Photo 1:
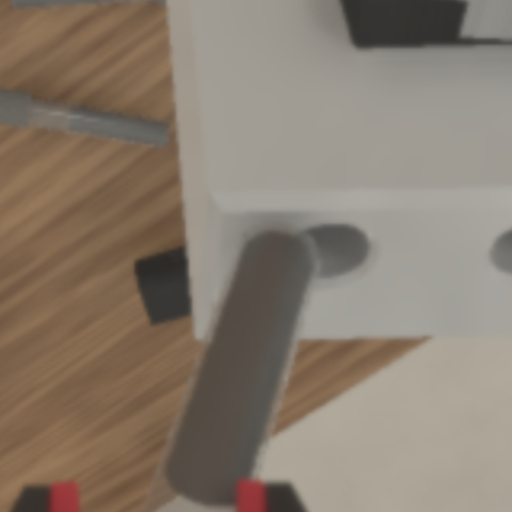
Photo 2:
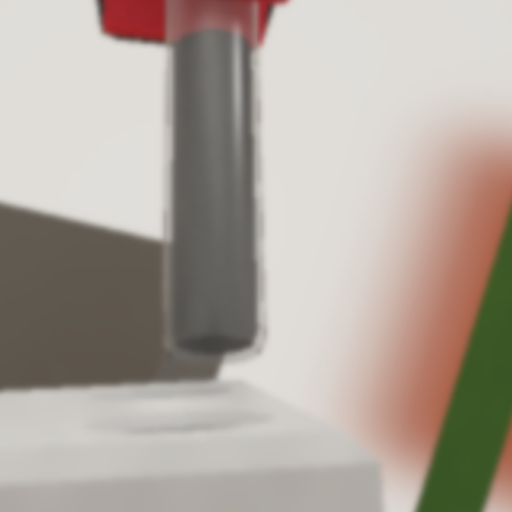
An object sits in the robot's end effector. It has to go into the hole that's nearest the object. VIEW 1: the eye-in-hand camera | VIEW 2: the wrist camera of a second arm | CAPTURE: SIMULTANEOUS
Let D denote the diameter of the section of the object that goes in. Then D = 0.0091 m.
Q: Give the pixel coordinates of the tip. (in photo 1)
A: (280, 249)
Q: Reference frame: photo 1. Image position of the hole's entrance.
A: (327, 257)
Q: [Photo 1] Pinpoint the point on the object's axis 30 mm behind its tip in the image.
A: (207, 475)
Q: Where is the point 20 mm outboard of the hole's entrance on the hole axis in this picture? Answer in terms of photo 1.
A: (353, 409)
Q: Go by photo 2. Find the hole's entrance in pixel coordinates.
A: (160, 393)
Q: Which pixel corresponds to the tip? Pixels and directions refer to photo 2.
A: (214, 351)
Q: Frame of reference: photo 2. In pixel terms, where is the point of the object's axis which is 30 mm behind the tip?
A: (212, 58)
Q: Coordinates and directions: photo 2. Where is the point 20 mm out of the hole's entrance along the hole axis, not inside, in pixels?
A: (148, 148)
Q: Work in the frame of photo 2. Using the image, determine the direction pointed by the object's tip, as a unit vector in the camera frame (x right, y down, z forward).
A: [-0.01, 0.92, -0.40]
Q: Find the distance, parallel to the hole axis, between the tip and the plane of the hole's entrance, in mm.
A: 2.9 mm
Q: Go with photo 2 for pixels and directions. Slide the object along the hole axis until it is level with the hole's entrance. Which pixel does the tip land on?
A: (216, 385)
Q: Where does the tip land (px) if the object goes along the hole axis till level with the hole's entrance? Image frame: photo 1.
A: (277, 228)
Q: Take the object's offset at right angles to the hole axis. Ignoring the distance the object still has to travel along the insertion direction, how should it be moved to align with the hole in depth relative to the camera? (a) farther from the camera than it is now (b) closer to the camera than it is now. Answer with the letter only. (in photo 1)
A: a
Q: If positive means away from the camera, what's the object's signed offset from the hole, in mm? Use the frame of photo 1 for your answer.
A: -6.4 mm
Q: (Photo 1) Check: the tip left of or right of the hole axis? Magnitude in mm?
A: Left, 4.9 mm
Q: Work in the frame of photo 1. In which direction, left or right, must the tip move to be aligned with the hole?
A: Right
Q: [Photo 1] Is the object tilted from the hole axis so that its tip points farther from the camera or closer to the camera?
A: Farther
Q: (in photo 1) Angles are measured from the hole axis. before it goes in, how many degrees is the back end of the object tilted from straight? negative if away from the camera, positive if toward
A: +9°
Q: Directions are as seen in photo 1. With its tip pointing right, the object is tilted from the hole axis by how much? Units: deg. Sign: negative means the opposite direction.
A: +18
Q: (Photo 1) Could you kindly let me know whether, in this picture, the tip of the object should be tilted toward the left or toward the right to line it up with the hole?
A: The tip should be tilted toward the left.
